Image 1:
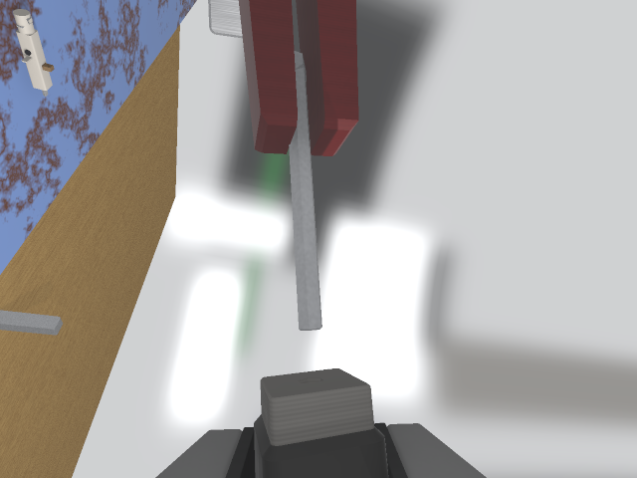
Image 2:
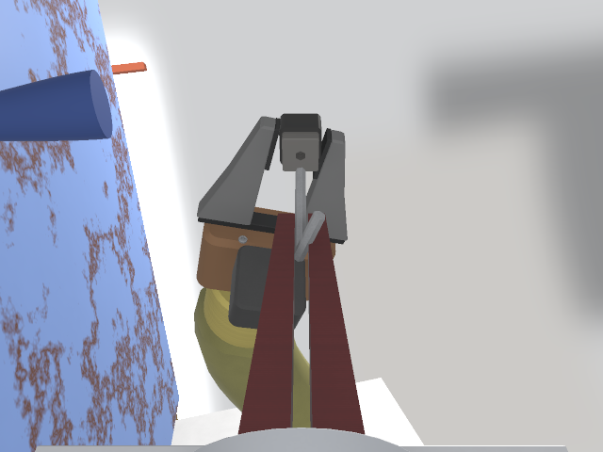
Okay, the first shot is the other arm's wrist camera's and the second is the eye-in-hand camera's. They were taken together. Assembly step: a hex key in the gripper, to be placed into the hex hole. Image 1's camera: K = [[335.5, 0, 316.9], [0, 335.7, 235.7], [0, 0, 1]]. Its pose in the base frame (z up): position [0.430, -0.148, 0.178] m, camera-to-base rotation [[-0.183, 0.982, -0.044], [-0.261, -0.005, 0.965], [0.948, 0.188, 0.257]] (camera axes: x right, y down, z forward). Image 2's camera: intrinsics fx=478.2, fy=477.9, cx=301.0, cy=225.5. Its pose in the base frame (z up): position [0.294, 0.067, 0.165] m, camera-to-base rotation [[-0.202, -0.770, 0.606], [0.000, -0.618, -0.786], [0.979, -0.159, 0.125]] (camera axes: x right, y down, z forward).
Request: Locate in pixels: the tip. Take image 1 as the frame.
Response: [310, 329]
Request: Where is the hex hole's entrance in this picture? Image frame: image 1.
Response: [310, 380]
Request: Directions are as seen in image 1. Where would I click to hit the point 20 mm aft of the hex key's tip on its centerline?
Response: [304, 223]
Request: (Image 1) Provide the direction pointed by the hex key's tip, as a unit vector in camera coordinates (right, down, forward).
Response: [0.07, 0.98, -0.19]
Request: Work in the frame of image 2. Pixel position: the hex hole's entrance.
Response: [300, 155]
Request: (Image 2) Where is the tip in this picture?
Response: [300, 171]
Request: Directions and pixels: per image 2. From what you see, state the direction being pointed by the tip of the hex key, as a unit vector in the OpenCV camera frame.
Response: [0.00, -0.64, 0.77]
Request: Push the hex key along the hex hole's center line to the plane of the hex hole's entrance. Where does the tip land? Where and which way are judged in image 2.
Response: [300, 160]
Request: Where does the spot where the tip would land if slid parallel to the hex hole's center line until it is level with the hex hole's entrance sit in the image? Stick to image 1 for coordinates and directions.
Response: [314, 383]
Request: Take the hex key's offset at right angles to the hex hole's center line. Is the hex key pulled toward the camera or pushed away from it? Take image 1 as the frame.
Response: pulled
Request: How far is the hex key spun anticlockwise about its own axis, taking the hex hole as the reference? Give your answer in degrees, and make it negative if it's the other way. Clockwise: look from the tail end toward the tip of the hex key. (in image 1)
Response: -20.5
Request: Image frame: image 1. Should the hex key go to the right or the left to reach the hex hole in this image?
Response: The left
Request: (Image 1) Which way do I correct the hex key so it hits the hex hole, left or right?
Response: left
